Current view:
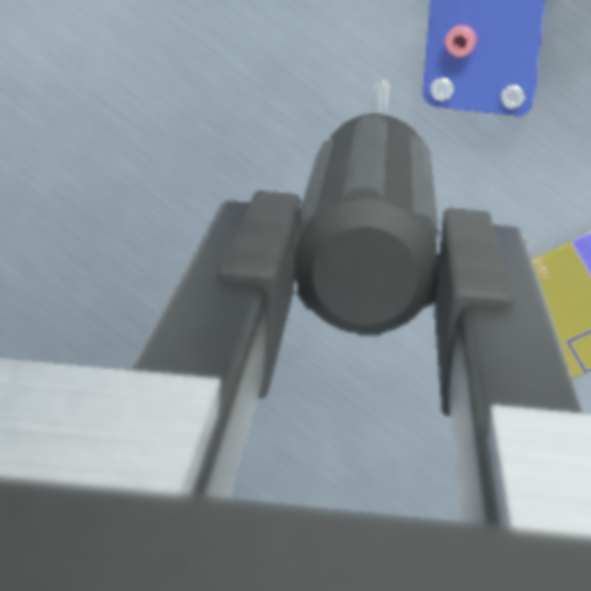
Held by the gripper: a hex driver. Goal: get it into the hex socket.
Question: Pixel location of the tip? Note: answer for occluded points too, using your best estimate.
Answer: [382, 86]
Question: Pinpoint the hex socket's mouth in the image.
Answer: [459, 42]
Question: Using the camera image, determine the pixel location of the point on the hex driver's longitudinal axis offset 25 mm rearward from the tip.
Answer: [380, 107]
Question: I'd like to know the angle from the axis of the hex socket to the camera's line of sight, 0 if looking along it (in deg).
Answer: 11
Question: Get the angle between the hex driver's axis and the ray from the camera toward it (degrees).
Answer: 12
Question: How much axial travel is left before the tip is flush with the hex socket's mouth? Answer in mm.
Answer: Hard to tell from nearly end-on: probably 0 to 27 mm. A side view would settle it.
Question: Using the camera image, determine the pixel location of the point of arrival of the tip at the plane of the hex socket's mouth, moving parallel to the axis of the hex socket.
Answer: [385, 82]
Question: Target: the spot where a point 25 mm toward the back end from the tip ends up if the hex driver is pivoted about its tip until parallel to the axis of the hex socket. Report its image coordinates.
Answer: [361, 104]
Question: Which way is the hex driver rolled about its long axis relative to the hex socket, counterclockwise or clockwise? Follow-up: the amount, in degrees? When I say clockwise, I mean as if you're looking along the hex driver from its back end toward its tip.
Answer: Can't tell exactly from this view: somewhere between 18 degrees clockwise and 16 degrees counterclockwise. I'd look again from closer, or from another side.
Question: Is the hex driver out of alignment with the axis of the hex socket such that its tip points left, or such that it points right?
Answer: left
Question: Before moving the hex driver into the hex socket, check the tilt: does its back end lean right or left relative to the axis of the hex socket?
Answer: right
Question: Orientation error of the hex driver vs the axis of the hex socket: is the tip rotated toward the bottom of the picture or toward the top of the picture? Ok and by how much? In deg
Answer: 1 degree up
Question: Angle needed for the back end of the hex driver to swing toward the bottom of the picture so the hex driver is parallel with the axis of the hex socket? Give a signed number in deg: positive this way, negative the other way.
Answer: -1
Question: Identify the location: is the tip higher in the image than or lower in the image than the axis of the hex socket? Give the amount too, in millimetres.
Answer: 11.7 mm lower
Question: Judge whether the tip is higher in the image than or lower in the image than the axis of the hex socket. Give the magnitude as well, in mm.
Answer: 11.7 mm lower
